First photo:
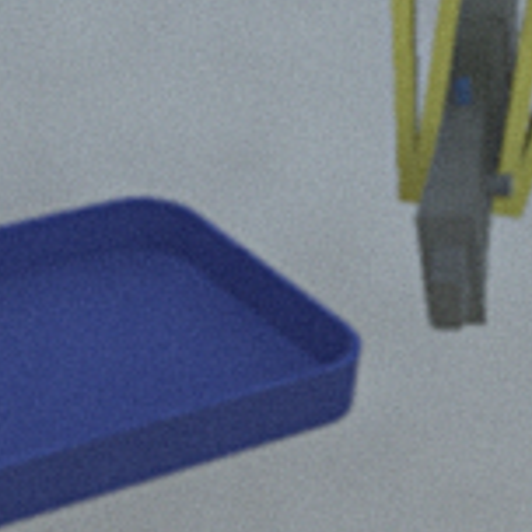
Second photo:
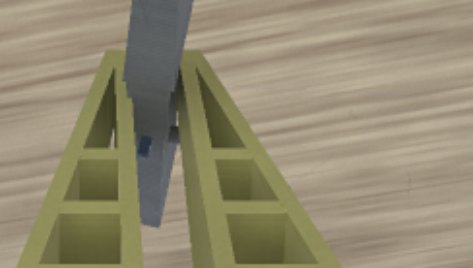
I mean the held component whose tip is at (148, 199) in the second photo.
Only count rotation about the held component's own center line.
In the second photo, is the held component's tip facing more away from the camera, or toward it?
Away
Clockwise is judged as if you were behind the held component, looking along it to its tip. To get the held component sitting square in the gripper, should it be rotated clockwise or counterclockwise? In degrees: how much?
Counterclockwise, 14 deg
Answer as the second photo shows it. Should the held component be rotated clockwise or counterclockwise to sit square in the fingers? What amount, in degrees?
Counterclockwise, 14 deg
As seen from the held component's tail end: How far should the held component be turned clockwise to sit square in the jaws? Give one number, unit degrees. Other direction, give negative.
-14
